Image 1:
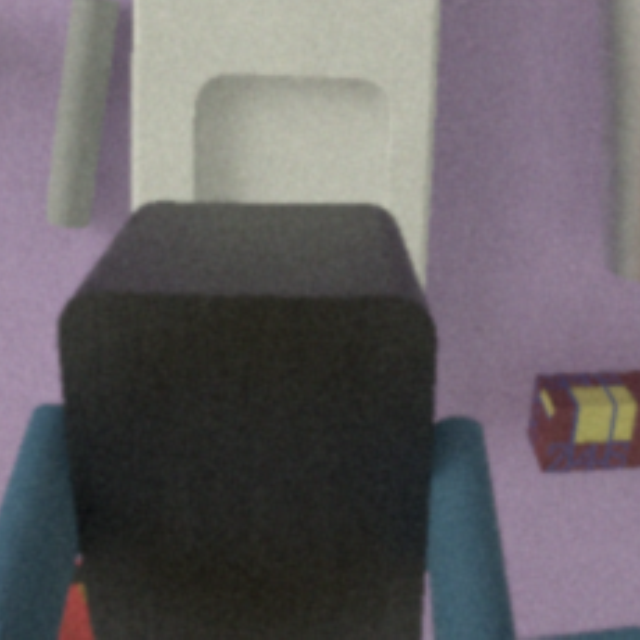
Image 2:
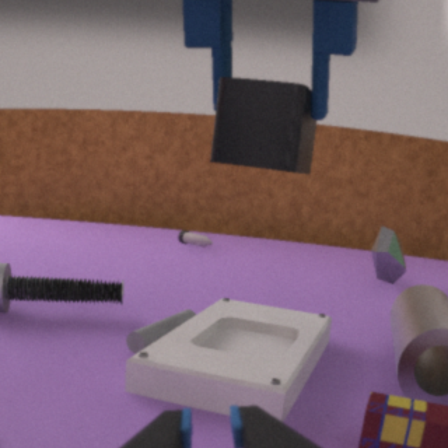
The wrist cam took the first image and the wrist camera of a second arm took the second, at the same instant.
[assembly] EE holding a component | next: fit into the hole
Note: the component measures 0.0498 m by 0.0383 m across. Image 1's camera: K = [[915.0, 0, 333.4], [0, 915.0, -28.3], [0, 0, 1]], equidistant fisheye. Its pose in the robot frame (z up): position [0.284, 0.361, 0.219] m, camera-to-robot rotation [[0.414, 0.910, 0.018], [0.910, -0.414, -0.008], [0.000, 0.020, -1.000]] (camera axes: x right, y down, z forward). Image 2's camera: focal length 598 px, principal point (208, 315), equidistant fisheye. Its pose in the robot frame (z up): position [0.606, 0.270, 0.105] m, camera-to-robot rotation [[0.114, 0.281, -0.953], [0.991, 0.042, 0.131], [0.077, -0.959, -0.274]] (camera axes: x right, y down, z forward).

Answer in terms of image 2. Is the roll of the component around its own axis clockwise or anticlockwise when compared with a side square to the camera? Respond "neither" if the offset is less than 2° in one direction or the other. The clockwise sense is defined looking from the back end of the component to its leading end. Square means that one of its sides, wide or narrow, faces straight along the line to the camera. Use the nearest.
clockwise
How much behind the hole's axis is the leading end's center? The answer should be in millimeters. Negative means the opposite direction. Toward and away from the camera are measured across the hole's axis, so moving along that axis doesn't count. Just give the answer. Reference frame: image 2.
-3.4
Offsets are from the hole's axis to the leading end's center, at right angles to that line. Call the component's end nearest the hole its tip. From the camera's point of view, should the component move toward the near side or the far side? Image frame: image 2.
Toward the far side.
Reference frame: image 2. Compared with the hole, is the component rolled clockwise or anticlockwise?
anticlockwise
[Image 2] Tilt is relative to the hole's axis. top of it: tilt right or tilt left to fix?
left
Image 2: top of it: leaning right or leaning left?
right
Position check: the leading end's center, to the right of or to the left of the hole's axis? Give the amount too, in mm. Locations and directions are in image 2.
left, 0.7 mm
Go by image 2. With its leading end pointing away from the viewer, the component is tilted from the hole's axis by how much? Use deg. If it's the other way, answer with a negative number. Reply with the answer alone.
-1.1
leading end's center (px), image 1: (264, 367)
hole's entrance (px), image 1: (290, 197)
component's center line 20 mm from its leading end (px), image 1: (257, 431)
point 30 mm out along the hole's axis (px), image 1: (283, 236)
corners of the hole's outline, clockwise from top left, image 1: (195, 71), (393, 79), (382, 313), (192, 304)
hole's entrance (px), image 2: (248, 336)
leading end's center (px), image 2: (263, 168)
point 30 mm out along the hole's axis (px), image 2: (254, 276)
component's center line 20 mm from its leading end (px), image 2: (268, 125)
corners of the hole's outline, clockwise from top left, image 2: (185, 343), (223, 315), (303, 329), (279, 361)
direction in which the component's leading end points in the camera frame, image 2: [-0.11, 0.96, 0.26]
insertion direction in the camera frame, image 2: [-0.08, 0.96, 0.27]
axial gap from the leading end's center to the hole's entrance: 82.2 mm
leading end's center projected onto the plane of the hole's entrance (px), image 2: (247, 338)
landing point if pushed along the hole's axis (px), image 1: (290, 211)
